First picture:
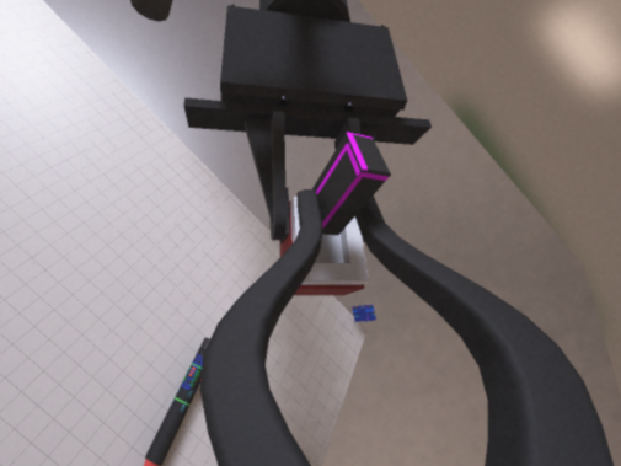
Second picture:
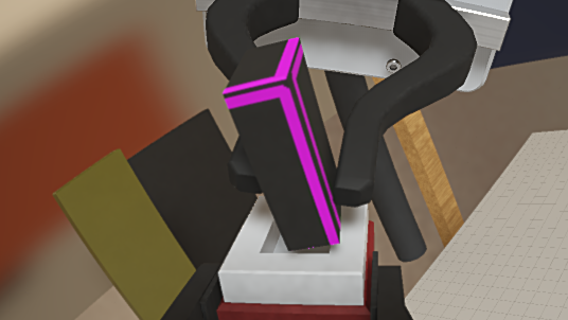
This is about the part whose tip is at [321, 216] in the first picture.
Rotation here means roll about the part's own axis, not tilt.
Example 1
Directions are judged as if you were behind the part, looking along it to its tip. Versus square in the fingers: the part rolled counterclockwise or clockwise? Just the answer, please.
Counterclockwise

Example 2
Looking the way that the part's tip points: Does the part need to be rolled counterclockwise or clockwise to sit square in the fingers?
Clockwise

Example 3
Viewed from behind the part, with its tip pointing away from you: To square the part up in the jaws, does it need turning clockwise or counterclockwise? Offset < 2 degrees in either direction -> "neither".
Clockwise
